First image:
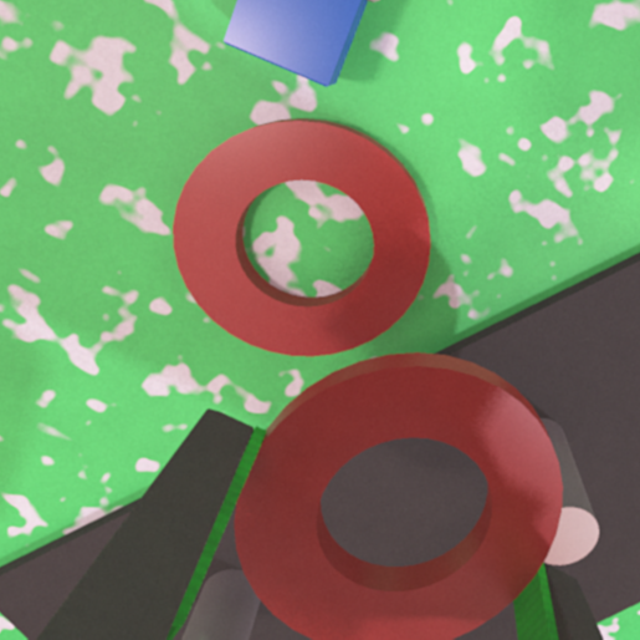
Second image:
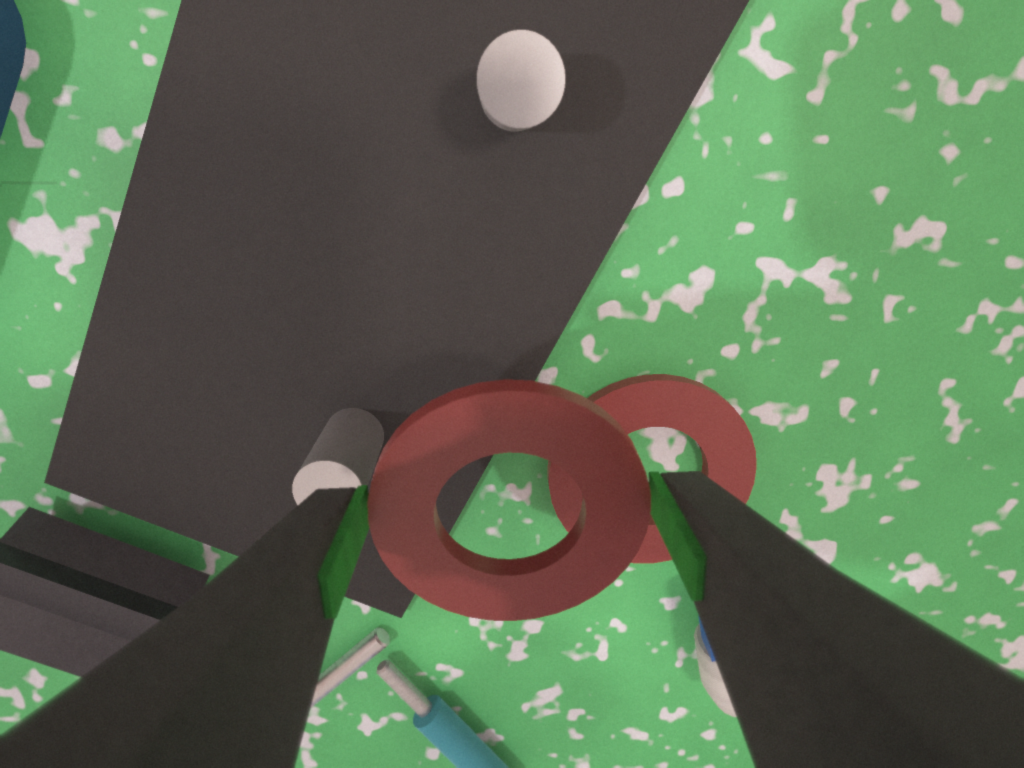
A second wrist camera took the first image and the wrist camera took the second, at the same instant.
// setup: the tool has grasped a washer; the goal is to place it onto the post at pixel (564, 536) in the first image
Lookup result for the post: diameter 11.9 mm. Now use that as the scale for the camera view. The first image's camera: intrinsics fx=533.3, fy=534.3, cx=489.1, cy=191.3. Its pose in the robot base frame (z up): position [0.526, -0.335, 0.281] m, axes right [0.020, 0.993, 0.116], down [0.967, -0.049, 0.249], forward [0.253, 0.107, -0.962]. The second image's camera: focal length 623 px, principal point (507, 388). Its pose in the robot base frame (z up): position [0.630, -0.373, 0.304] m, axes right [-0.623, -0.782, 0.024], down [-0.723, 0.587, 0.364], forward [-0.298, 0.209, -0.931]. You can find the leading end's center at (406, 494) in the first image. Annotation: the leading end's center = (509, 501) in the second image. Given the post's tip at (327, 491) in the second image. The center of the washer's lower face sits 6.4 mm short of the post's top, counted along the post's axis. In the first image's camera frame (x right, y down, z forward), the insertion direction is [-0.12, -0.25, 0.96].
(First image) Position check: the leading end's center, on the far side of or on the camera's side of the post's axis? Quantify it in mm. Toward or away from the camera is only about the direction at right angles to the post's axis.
camera's side, 20.4 mm

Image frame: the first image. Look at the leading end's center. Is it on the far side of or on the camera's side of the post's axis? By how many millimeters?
camera's side, 20.4 mm
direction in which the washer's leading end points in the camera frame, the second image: [-0.03, -0.44, 0.90]

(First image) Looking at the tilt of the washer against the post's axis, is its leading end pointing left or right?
left
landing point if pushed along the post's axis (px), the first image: (407, 461)

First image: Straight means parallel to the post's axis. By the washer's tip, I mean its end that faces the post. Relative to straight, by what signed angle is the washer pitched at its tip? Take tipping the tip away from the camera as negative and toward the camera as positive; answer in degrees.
-3.7°
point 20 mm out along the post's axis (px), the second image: (292, 565)
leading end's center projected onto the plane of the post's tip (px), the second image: (508, 481)
